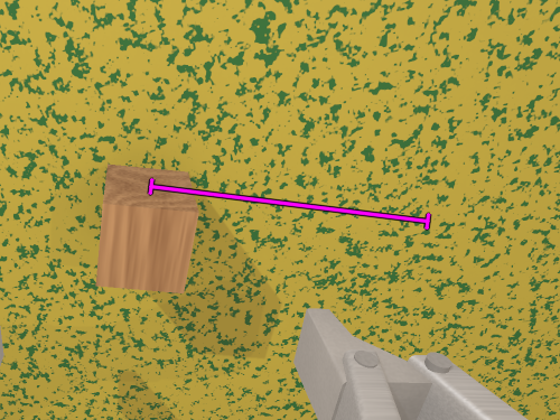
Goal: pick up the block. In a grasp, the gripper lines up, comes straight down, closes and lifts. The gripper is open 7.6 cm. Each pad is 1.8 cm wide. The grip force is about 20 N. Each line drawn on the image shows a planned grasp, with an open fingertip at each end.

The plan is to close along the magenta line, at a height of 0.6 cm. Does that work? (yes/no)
no
